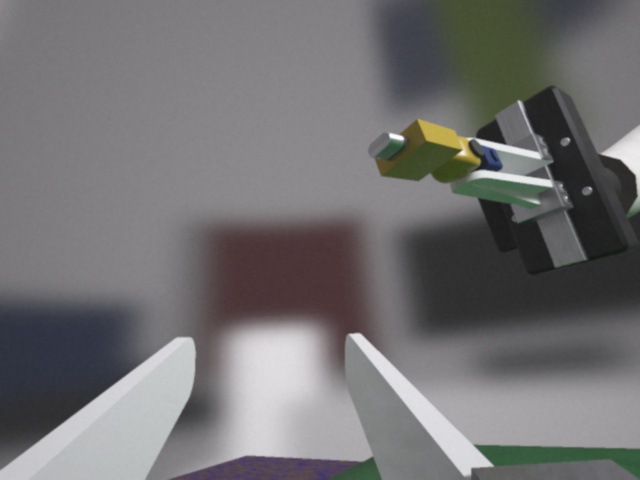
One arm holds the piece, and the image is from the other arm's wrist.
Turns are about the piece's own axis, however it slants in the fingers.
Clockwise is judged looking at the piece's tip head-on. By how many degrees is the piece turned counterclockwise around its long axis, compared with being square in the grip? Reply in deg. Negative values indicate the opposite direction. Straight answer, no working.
+5

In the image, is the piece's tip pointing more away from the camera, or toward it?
Toward

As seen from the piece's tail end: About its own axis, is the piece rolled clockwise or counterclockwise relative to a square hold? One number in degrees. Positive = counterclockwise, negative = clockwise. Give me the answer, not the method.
-5
